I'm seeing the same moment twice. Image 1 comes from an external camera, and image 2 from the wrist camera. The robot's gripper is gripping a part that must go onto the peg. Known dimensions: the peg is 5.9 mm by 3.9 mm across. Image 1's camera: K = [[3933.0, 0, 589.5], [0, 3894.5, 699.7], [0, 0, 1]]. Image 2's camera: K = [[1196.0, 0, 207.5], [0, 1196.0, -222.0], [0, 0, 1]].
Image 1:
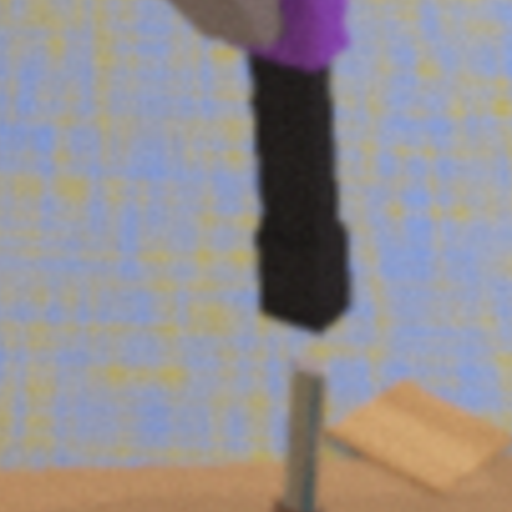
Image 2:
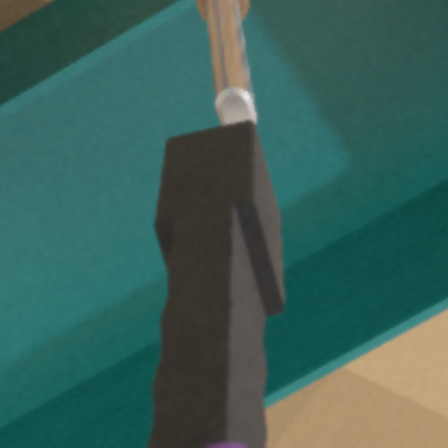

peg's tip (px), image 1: (310, 362)
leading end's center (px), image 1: (306, 312)
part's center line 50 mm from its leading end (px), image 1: (286, 18)
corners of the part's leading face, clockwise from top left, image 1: (258, 316), (293, 286), (355, 308), (320, 338)
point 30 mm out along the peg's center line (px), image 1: (321, 196)
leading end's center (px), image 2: (223, 177)
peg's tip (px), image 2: (236, 114)
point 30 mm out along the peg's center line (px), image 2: (261, 307)
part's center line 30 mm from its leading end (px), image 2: (214, 385)
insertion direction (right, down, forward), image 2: [-0.05, -0.26, 0.96]
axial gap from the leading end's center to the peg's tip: 11 mm
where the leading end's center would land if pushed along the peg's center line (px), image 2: (217, 120)
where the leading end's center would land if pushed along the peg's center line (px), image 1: (302, 369)
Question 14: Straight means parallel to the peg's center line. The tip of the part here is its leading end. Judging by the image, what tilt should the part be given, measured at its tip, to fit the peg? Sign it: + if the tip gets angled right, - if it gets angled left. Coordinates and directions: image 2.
-4.1°
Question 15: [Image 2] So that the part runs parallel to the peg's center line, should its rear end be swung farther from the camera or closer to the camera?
farther
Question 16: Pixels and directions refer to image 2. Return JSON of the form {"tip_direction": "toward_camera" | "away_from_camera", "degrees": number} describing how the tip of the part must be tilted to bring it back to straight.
{"tip_direction": "toward_camera", "degrees": 5.1}
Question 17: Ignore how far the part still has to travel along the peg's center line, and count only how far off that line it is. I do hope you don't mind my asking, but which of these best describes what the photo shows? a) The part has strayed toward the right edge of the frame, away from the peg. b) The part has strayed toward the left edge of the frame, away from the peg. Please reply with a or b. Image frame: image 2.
b
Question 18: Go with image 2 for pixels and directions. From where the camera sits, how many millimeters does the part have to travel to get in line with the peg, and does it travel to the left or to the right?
2 mm, to the right
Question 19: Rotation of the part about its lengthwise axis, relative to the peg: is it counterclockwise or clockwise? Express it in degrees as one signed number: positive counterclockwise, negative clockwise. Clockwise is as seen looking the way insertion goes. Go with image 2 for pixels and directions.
-2.8
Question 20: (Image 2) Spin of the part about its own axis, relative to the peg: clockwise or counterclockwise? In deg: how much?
clockwise, 2.8°
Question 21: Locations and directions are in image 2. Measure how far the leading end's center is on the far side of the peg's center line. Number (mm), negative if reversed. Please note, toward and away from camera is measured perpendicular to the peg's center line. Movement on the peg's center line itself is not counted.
0
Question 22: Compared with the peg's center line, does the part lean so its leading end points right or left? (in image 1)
right
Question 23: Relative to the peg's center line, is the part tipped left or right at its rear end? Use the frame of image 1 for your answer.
left
